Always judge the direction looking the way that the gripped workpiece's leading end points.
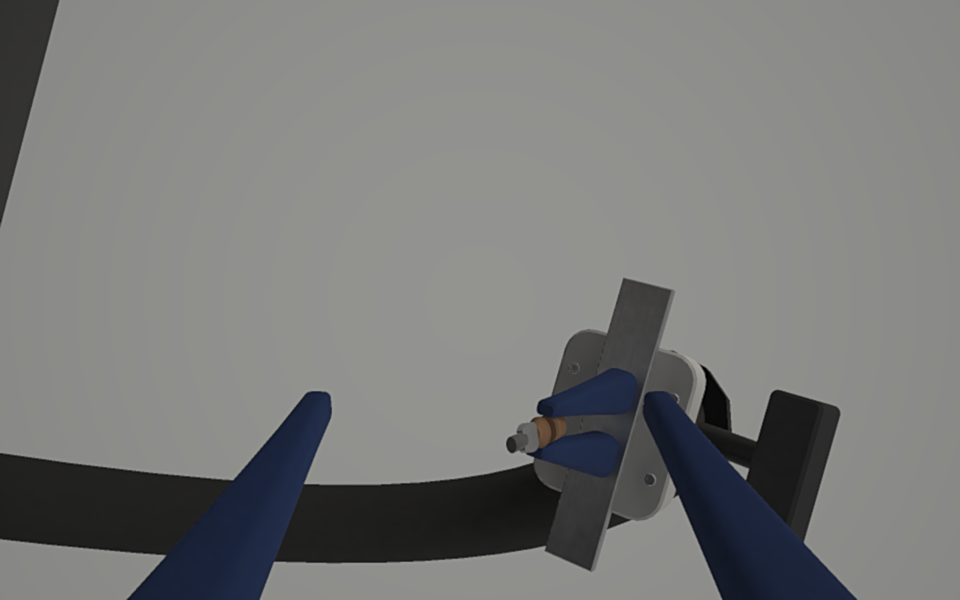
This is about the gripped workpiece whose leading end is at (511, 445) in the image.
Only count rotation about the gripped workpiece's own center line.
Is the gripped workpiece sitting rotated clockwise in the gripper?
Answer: Yes
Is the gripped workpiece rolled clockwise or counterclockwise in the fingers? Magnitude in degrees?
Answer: Clockwise, 25°
